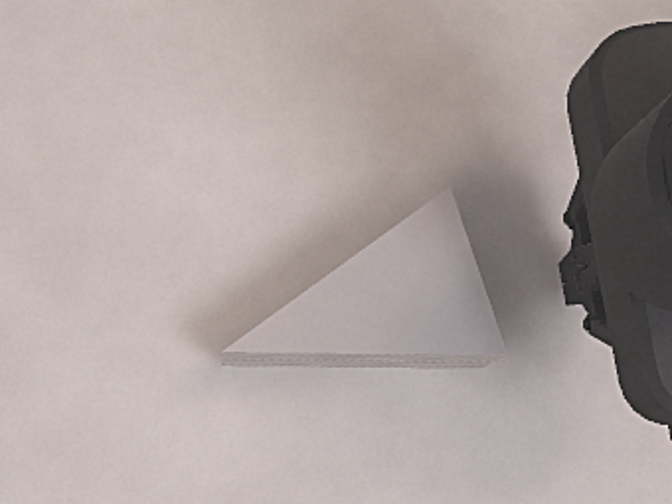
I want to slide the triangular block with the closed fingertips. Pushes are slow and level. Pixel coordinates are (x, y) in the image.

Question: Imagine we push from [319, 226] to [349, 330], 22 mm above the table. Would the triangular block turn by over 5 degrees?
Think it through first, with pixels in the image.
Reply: In the image, it goes mostly down.
The center of mass is at [385, 307].
The push's line passes left of the center of mass.
Pushing down, left of the center of mass, turns it counterclockwise.
Answer: Yes
